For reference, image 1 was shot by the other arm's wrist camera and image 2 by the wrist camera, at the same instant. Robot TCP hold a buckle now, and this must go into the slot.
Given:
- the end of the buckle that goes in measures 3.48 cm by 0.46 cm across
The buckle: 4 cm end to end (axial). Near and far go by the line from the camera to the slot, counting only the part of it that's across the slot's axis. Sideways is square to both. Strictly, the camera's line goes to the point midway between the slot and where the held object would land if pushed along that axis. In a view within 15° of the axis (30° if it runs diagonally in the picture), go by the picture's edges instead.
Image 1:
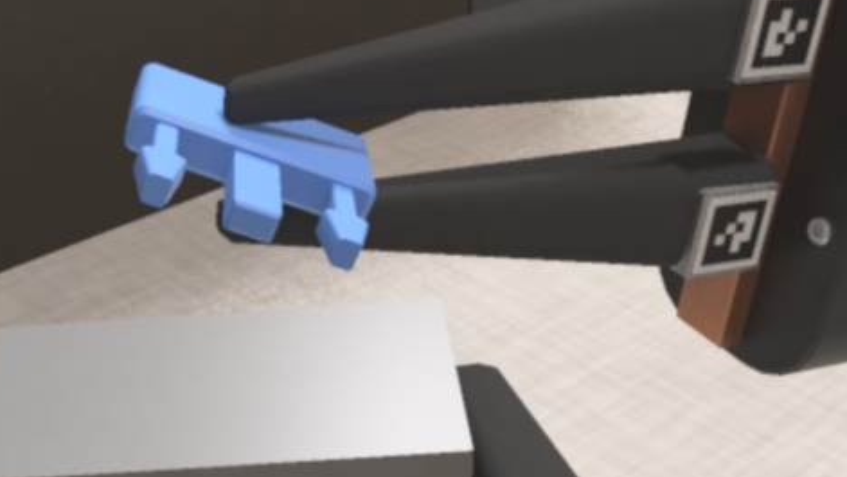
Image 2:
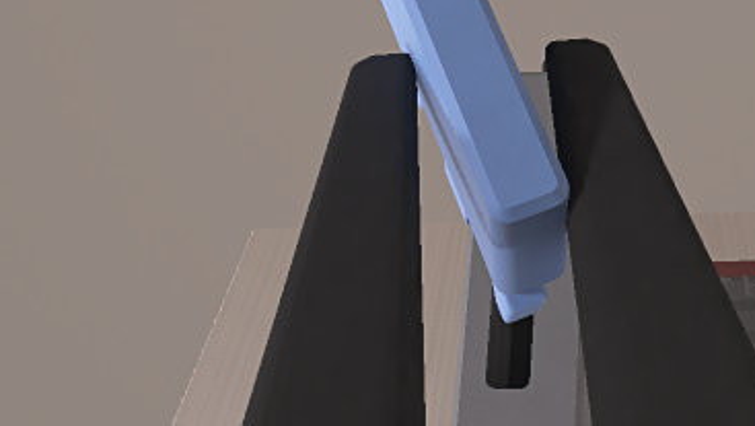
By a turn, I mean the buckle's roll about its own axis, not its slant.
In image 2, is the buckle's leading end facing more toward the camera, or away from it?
away
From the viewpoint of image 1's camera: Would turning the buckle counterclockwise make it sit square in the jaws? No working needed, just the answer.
yes
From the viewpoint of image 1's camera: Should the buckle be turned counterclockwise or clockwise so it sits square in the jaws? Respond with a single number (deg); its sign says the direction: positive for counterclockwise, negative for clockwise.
17
